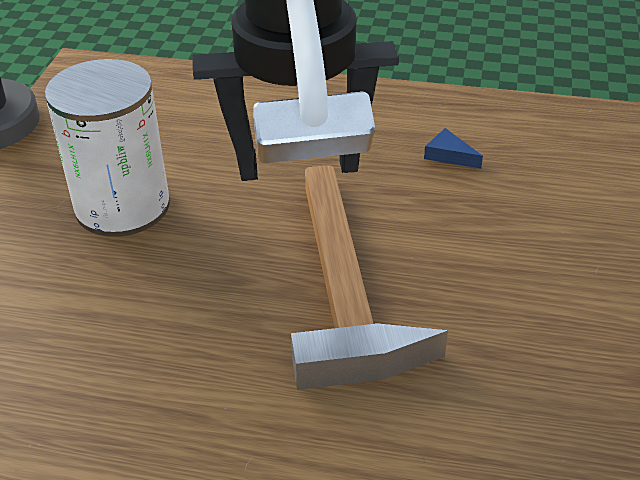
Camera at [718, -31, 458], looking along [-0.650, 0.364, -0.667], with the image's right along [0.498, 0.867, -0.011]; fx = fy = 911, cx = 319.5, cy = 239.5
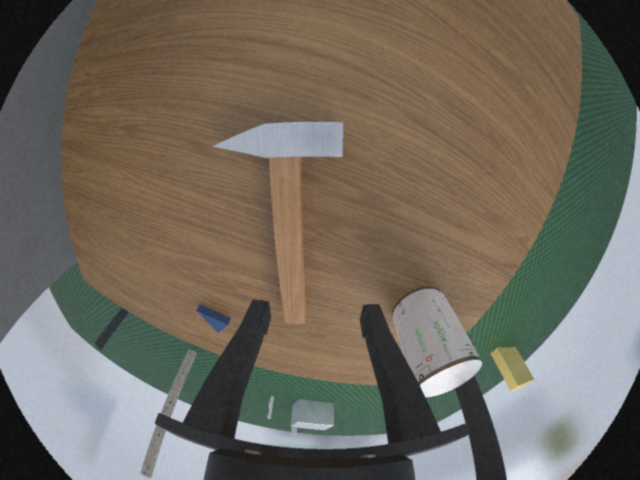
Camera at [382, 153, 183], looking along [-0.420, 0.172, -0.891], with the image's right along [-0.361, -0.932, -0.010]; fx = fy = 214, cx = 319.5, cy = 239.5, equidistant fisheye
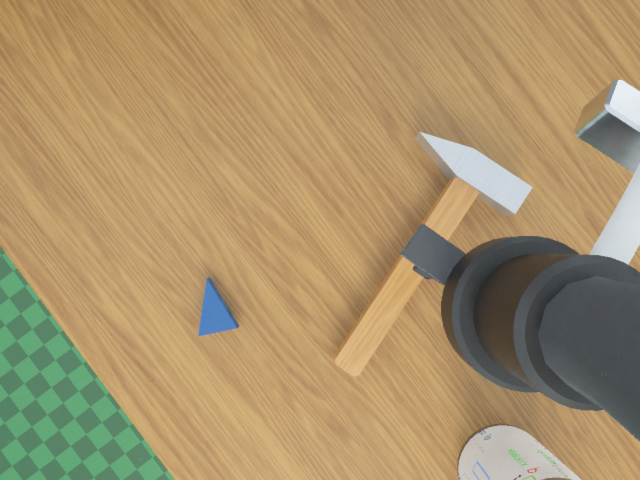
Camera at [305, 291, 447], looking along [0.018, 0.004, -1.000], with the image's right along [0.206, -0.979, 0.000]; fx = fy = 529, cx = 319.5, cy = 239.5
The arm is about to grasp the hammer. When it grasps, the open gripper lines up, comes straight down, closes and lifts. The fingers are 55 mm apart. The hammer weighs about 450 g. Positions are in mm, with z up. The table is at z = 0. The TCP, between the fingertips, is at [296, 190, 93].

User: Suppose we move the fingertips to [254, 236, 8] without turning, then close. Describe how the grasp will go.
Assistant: It swings in the fingers, since they grip too far from its center of mass.
